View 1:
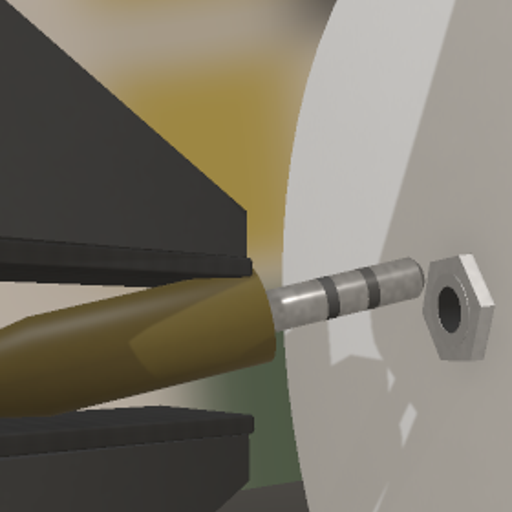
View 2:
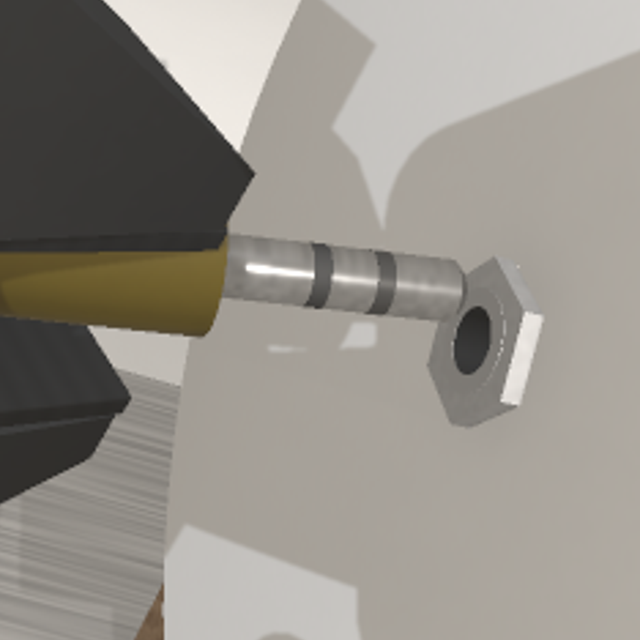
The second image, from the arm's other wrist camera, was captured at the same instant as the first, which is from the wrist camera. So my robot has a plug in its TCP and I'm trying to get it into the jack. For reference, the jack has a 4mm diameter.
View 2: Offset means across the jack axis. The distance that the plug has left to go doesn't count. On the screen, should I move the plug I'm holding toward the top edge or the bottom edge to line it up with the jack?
bottom

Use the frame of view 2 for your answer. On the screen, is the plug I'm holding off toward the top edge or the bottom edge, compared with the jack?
top

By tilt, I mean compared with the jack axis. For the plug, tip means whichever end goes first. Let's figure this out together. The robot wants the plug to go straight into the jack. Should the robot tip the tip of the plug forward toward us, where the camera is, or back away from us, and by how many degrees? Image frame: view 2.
Back away from us, 4 degrees.

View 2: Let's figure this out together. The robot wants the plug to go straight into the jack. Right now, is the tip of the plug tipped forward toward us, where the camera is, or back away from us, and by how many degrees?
Forward toward us, 4 degrees.

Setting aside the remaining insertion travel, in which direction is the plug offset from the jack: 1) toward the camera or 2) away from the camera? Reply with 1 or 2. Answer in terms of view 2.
1

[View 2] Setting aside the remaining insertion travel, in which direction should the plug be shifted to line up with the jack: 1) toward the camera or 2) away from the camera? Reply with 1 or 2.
2

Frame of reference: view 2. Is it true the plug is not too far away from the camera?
Yes

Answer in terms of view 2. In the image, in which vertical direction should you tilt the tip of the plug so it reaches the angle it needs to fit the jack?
Down
